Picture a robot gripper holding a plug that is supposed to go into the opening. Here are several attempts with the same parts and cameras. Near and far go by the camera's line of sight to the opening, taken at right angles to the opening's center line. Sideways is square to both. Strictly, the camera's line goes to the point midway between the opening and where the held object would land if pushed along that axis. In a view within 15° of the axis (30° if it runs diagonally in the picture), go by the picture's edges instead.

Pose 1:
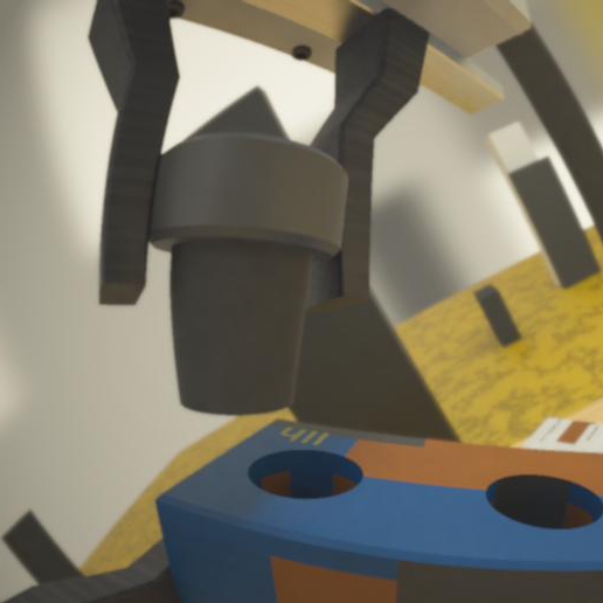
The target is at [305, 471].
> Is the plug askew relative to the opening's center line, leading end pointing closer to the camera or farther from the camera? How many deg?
2 degrees closer

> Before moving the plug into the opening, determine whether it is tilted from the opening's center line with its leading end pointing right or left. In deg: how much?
0 degrees

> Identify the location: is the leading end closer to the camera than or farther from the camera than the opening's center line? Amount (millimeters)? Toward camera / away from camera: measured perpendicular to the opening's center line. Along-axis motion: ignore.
9 mm closer

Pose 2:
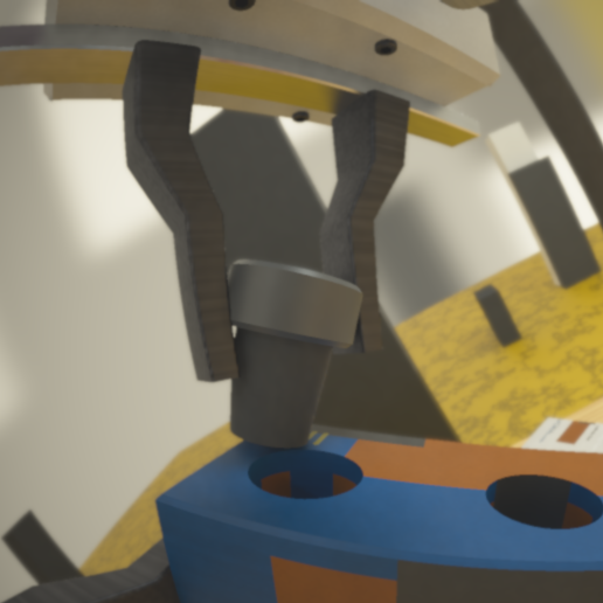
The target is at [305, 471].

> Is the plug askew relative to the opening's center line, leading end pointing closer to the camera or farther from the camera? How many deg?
5 degrees closer

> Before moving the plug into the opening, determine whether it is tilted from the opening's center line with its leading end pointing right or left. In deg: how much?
9 degrees left

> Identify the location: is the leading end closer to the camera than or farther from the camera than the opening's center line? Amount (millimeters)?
14 mm farther

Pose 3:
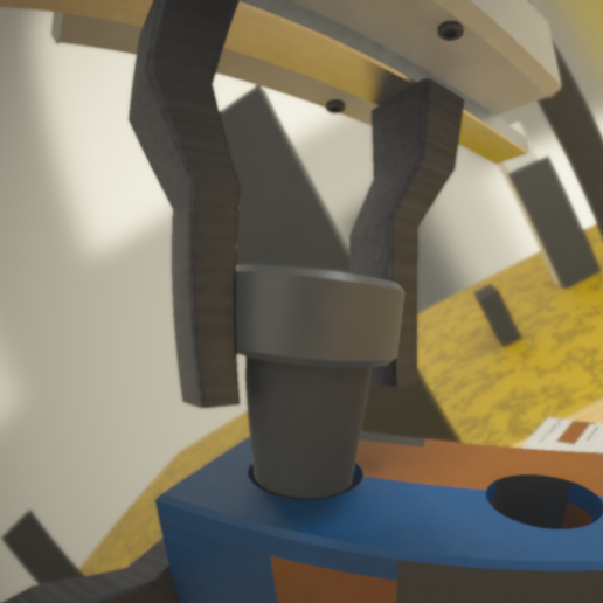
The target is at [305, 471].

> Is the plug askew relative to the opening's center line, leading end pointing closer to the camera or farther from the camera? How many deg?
2 degrees closer

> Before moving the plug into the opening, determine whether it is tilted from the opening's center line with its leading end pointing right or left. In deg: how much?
2 degrees left

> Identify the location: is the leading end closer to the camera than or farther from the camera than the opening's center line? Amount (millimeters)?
3 mm closer

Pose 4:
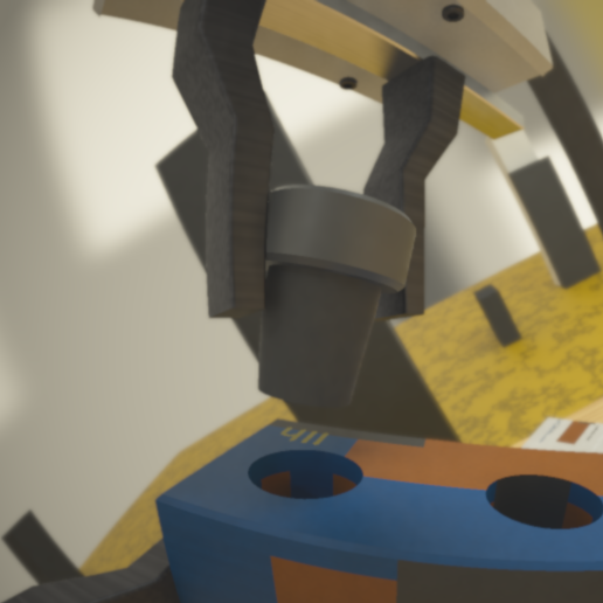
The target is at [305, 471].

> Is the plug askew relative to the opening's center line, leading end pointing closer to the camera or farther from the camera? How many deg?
4 degrees closer

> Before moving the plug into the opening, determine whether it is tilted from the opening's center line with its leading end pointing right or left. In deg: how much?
7 degrees left

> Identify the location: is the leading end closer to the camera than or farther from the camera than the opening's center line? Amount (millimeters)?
3 mm farther

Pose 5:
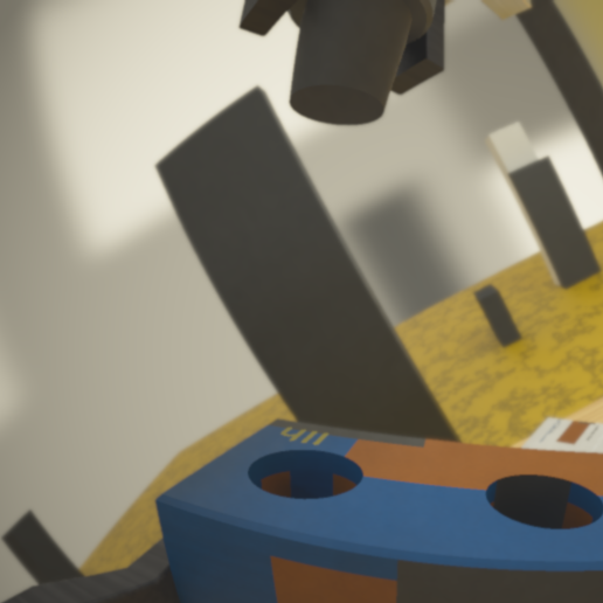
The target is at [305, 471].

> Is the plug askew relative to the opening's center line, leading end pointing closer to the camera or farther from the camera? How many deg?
0 degrees

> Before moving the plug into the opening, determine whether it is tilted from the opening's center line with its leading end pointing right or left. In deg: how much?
0 degrees

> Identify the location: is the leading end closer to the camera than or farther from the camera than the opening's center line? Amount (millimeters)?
0 mm

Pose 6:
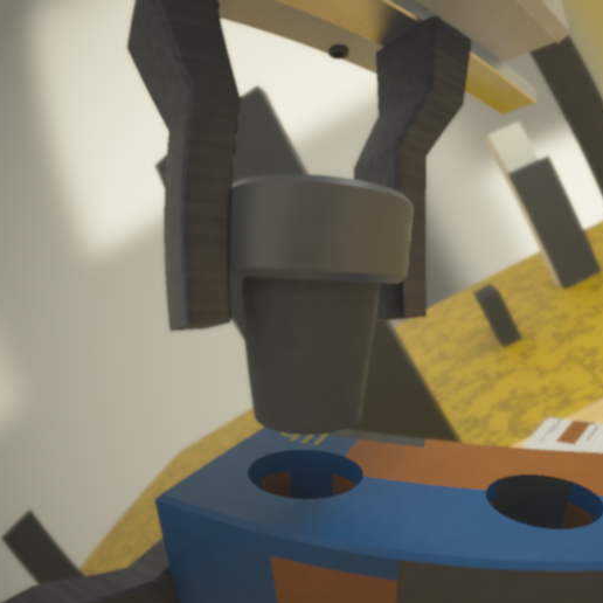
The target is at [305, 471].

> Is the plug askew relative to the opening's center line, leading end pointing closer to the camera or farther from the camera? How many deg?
3 degrees farther

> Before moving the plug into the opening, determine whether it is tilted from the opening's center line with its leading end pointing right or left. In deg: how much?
1 degree right

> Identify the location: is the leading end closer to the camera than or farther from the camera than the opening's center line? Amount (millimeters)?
6 mm closer

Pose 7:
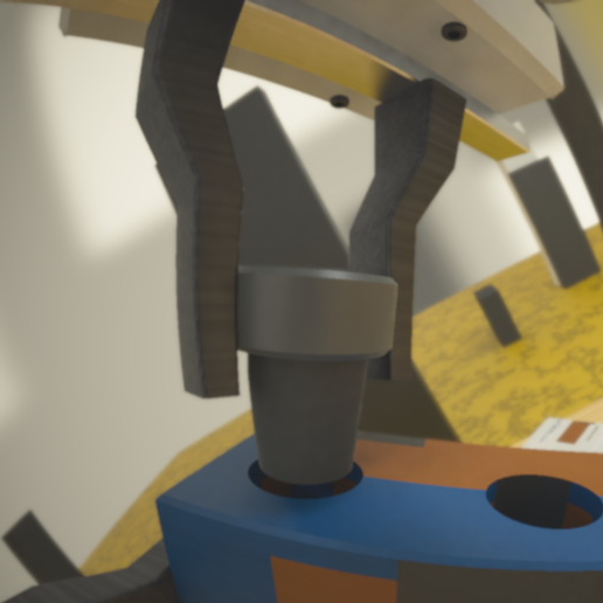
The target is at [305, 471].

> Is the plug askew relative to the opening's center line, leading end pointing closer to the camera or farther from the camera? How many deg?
0 degrees

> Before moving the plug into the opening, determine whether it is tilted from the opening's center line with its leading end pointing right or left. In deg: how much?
0 degrees

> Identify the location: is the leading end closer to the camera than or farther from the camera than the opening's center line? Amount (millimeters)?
0 mm

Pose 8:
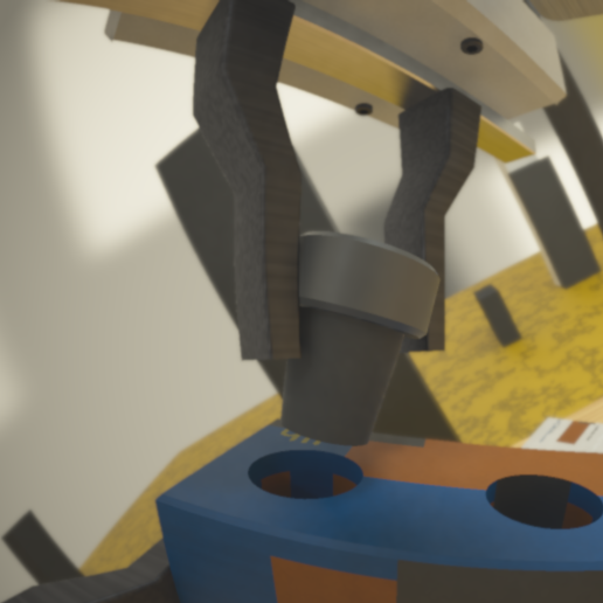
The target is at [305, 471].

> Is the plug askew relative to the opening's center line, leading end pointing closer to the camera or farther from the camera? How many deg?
7 degrees closer

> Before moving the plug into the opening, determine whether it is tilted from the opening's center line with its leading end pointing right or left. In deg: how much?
11 degrees left

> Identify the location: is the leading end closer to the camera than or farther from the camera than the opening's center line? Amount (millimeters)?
4 mm farther
